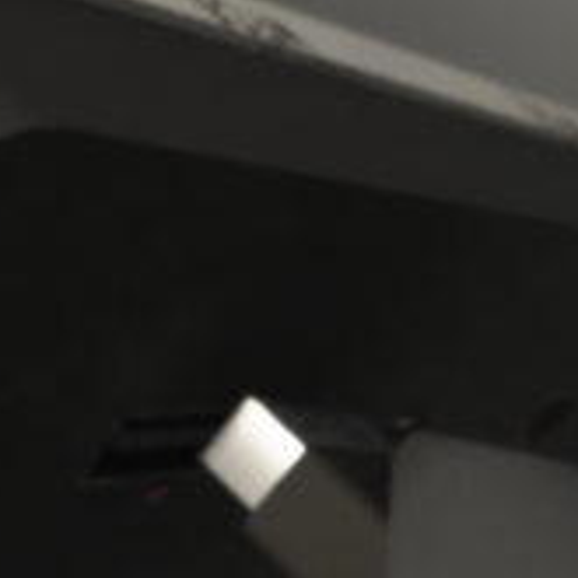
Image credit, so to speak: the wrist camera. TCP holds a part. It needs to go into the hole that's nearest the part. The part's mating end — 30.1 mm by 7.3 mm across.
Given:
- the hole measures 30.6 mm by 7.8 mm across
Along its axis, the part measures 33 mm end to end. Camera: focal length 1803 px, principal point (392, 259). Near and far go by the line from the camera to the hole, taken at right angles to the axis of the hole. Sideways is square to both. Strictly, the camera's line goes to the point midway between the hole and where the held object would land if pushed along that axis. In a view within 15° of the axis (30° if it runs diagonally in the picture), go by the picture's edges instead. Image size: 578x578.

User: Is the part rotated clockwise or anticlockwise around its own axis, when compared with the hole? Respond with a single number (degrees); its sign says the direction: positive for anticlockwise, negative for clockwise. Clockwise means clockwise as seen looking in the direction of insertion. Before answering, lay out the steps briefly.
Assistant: Across its leading end, its midline runs from (263, 462) to (308, 406)
Matched to the hole, that would run from (265, 462) to (306, 406)
So it's rolled about 8° clockwise
So: -8
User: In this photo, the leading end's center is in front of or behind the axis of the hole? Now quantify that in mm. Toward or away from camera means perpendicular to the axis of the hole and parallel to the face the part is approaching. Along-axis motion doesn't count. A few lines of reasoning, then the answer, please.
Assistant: Leading end at (285, 434), hole at (192, 442)
Gap along the axis ≈ 5.8 mm
Pushed straight in, it lands at (247, 397)
Its miss has a component of 7.4 px away from the viewer
Scale that way ≈ 3.85 px/mm
Offset = 7.4 / 3.85 = 1.9 mm
So: Behind, 1.9 mm
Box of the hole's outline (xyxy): [79, 409, 290, 480]
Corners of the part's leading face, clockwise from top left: (248, 396), (360, 415), (318, 467), (199, 457)
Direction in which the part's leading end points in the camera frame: [-0.71, -0.62, 0.34]
